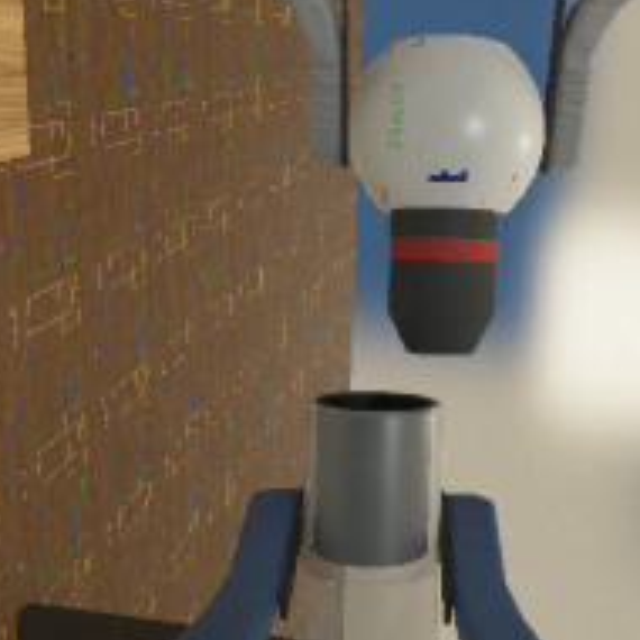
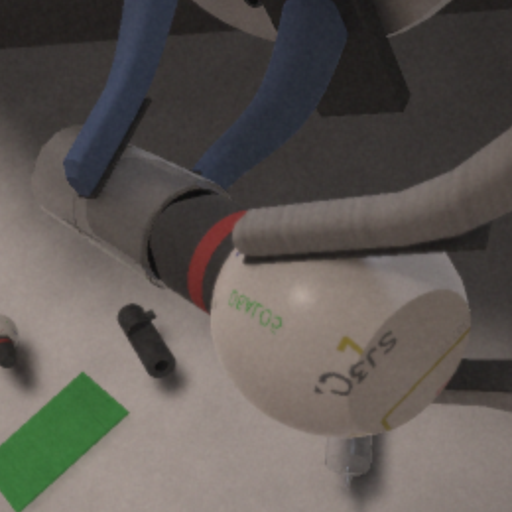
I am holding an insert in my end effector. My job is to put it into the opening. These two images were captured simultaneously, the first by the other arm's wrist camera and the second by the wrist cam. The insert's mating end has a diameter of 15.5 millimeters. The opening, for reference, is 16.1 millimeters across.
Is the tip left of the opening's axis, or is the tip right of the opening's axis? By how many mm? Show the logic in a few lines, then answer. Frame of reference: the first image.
Tip at (439, 352), opening at (374, 400)
Gap along the axis ≈ 6.8 mm
Pushed straight in, it lands at (438, 399)
Its miss has a component of 63.5 px right
Scale that way ≈ 7.0 px/mm
Offset = 63.5 / 7.0 = 9.1 mm
Final answer: 9.1 mm right
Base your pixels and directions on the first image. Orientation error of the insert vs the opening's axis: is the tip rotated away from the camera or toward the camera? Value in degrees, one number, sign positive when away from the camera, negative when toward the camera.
0
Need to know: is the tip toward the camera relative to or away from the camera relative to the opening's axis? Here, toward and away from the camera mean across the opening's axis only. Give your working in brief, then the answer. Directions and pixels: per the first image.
The first image: tip at (439, 352), opening at (374, 400)
The second image: tip at (176, 231), opening at (189, 237)
Let g be the gap along the axis, d the offset away from the first image's camera, and s the offset to the right in the first image
s ≈ 9.1 mm
In the first image it looks 7.1 mm out along the axis: 0.99 g + 0.16 d - 0.01 s = 7.1
In the second image it looks 0.2 mm across the axis (down is positive): 0.96 d - 0.3 s = 0.2
Solving: g = 6.8 mm, d = 3.1 mm
Final answer: away
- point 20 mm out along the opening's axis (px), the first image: (379, 259)
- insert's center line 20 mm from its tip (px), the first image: (443, 214)
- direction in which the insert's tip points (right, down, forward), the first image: [-0.03, 1.00, -0.03]
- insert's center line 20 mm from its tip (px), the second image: (265, 282)
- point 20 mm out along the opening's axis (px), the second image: (271, 284)
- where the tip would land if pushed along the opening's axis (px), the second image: (151, 217)
